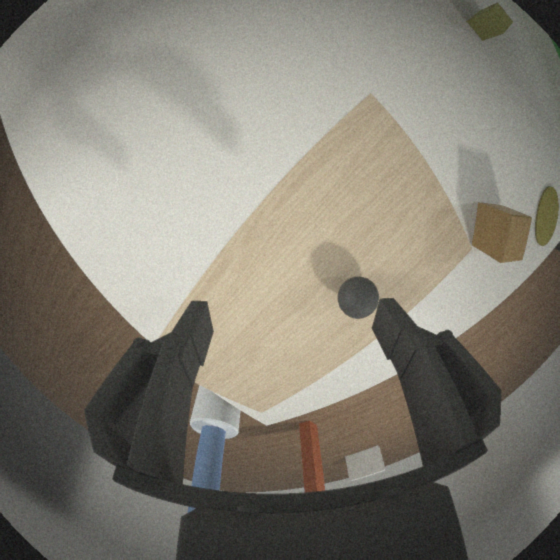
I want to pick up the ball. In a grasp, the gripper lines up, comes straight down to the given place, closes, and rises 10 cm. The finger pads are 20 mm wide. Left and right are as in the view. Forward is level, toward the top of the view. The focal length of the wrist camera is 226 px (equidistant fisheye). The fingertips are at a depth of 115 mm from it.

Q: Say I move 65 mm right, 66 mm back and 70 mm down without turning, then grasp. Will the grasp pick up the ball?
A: No

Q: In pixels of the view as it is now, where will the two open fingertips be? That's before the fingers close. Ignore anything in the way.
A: [308, 326] and [392, 321]

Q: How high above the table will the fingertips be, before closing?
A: 24 mm

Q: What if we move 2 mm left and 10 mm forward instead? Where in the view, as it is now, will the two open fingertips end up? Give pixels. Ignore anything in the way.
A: [204, 301] and [376, 298]

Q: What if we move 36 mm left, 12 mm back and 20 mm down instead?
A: [170, 311] and [305, 312]

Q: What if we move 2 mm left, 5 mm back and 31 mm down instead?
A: [220, 293] and [355, 292]

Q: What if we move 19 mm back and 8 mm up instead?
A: [213, 352] and [372, 348]

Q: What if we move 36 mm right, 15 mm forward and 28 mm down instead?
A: [278, 267] and [411, 267]

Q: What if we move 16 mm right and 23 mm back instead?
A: [244, 347] and [388, 341]

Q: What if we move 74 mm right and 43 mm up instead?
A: [376, 379] and [502, 347]

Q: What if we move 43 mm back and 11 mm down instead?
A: [225, 355] and [354, 352]
